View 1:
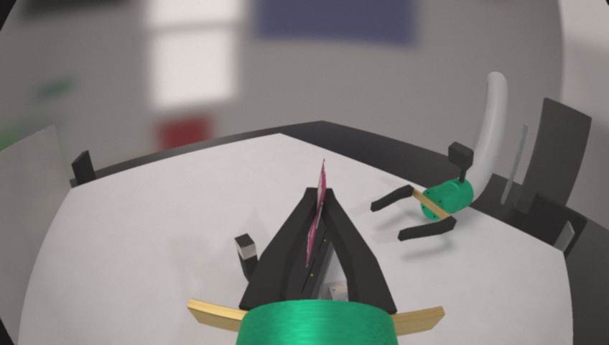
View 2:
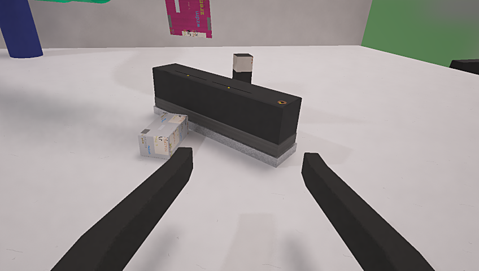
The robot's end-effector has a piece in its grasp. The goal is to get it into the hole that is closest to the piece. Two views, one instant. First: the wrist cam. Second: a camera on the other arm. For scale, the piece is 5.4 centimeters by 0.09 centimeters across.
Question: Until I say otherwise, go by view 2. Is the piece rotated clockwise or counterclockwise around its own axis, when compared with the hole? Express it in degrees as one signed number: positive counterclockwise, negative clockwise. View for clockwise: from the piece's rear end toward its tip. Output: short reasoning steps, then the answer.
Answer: Across its tip, its midline runs from (171, 34) to (210, 38)
Matched to the hole, that would run from (175, 33) to (207, 39)
So it's rolled about 15° counterclockwise
=> 15
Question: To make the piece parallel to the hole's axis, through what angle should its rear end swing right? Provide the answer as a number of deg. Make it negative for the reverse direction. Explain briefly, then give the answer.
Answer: Tip at (190, 36)
30 mm back along its center line: (187, 7)
If it were straight, that would be at (189, 6)
The difference has a component of 2.7 px left
At about 0.95 px/mm, that's 2.7 / 0.95 = 2.8 mm
Its rear end leans asin(2.8 / 30) = 5° that way, so its tip points right
=> 5
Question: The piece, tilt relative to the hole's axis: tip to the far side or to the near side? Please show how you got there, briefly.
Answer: If it were straight, the piece would be seen about 82° from end-on
It's seen about 77° from end-on
Its rear end leans 82 - 77 = 5° to the near side, so its tip points to the far side
=> far side
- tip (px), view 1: (308, 247)
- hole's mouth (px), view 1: (308, 274)
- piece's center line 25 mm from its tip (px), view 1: (312, 228)
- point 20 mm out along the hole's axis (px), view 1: (309, 263)
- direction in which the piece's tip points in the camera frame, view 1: [-0.16, 0.88, 0.45]
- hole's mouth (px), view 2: (190, 75)
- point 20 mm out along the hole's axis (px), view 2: (189, 58)
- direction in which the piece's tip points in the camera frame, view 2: [0.03, 0.83, 0.56]
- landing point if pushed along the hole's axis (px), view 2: (191, 75)
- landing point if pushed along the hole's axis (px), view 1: (307, 273)
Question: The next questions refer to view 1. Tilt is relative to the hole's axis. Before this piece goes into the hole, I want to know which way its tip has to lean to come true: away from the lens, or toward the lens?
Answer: Toward the lens
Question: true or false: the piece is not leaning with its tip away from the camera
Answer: false
